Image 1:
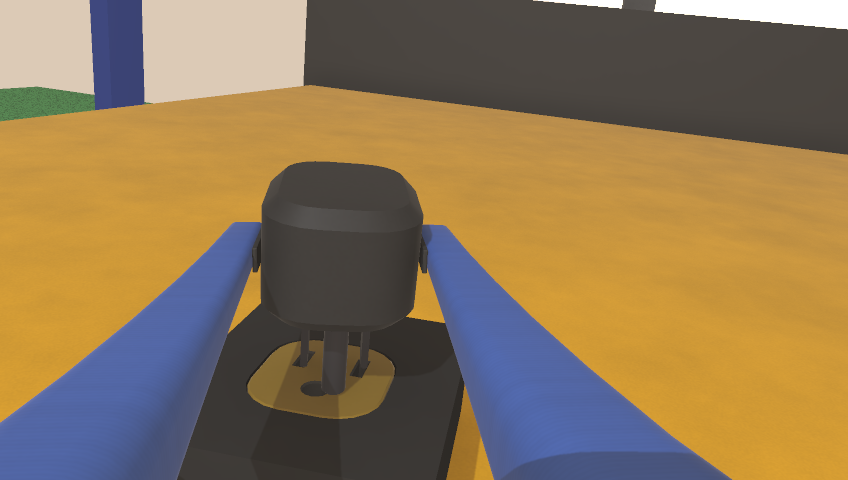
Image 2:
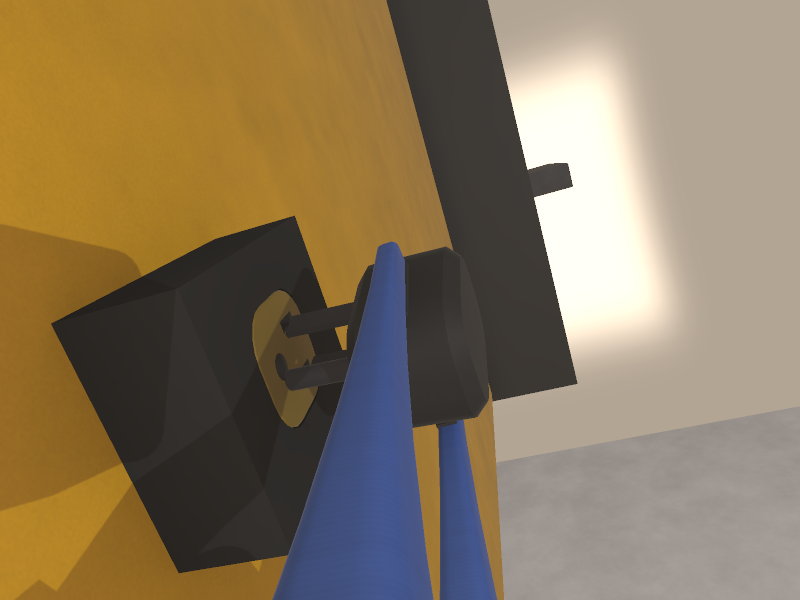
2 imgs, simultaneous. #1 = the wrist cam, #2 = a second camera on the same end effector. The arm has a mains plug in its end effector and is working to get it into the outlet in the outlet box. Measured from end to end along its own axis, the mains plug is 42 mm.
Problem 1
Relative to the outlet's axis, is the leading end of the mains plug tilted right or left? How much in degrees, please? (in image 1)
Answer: 0 degrees

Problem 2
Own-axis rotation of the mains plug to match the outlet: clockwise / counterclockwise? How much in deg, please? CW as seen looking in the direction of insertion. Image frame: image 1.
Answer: Clockwise, 16 degrees

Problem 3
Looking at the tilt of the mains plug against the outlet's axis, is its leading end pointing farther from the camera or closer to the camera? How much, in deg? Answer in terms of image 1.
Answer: Farther, 3 degrees

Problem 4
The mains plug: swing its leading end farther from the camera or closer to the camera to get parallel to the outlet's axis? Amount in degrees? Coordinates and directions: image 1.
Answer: Closer, 3 degrees

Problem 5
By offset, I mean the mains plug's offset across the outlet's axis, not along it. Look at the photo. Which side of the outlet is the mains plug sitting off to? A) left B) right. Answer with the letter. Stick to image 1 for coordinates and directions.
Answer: B

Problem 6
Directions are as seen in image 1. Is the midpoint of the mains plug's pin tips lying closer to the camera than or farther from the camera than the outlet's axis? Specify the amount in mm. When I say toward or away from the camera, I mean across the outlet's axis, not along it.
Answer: 0 mm

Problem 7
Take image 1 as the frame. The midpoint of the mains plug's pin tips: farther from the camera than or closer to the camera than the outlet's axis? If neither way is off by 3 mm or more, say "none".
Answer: none
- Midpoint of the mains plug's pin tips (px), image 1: (333, 373)
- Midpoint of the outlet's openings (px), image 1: (324, 374)
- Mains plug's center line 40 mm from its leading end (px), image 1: (344, 191)
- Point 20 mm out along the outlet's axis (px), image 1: (329, 286)
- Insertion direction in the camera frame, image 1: [-0.10, 0.95, 0.30]
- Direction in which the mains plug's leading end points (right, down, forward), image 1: [-0.10, 0.93, 0.35]
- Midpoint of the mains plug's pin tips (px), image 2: (295, 362)
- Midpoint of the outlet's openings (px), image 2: (289, 355)
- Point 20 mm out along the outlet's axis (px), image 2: (373, 335)
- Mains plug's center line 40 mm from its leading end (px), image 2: (467, 327)
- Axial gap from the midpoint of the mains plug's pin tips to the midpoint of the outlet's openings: 1 mm
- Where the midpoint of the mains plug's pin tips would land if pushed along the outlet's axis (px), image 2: (292, 363)
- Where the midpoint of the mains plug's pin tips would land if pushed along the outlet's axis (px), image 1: (333, 376)

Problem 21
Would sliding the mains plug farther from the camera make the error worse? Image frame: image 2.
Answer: Yes

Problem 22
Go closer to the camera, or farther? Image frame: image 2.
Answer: Closer.
